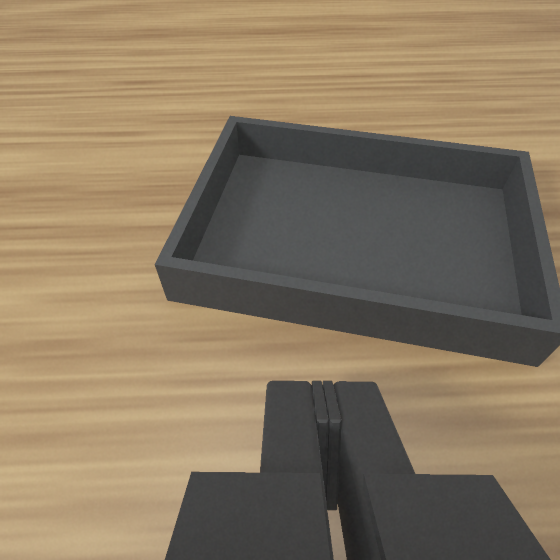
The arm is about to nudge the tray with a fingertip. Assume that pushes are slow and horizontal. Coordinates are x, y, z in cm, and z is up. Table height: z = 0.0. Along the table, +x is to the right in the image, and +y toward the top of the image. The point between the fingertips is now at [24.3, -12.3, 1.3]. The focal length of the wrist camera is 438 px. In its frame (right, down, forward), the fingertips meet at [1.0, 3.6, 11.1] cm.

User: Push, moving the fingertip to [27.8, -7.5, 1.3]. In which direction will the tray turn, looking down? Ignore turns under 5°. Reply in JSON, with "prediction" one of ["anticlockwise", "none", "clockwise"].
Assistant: {"prediction": "anticlockwise"}

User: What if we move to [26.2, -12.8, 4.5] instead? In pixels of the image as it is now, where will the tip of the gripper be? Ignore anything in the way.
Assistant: [435, 385]

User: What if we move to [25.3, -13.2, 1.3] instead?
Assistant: [365, 457]

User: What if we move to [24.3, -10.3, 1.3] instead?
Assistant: [316, 350]

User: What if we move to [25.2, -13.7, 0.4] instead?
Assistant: [358, 487]

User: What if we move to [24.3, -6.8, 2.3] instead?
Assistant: [312, 235]

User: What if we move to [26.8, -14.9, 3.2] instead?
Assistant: [476, 523]
